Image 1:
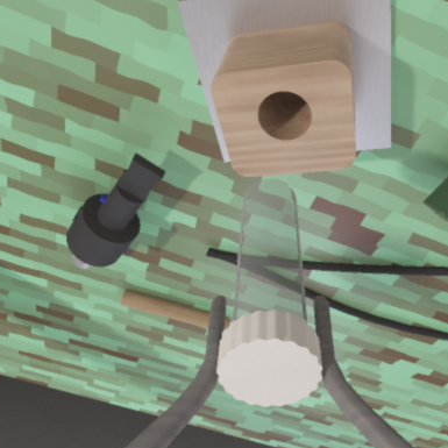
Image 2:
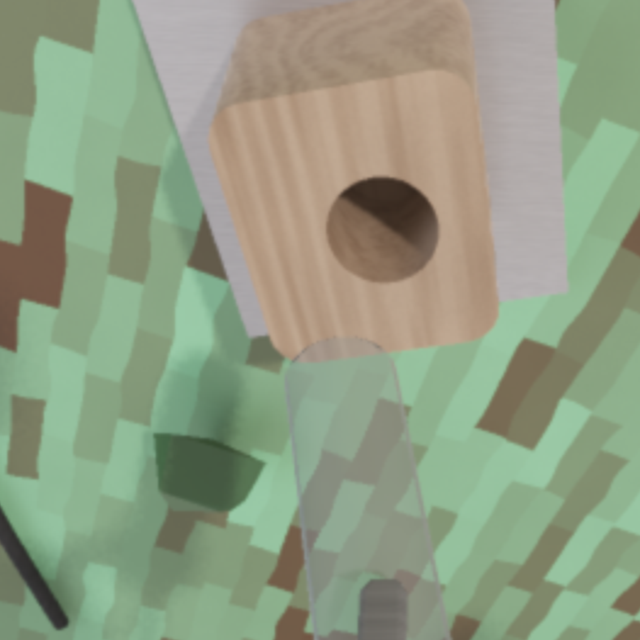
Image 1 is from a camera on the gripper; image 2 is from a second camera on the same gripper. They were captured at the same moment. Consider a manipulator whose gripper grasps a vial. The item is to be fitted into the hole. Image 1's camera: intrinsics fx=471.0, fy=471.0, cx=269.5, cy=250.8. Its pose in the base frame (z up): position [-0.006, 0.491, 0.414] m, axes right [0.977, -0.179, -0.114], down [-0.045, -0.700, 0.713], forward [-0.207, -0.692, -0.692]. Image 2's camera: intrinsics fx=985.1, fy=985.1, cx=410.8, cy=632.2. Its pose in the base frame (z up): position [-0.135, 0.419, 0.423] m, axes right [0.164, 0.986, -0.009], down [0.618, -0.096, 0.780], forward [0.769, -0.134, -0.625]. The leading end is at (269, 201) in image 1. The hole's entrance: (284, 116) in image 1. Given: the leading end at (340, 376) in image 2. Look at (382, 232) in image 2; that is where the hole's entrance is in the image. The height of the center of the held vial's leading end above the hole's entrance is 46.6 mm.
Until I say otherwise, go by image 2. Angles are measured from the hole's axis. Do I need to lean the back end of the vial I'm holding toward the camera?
Yes.

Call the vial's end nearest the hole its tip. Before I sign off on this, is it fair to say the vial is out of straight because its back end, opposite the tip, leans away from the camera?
Yes

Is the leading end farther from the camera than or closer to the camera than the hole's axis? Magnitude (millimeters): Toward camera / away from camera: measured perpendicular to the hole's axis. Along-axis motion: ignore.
Closer, 0.2 mm

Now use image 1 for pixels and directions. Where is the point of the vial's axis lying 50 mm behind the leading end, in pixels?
(269, 299)

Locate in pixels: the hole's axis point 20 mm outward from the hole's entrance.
(279, 144)

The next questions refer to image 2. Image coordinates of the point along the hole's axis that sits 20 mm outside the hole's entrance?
(379, 290)

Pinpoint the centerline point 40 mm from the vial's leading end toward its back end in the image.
(371, 573)

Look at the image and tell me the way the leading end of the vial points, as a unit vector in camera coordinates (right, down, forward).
[-0.15, -0.84, 0.52]

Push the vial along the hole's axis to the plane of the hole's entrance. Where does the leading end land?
(353, 228)

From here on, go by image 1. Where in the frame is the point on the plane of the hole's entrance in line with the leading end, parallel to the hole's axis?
(282, 129)

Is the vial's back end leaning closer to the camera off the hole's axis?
Yes

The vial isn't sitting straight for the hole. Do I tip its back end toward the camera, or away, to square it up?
Away
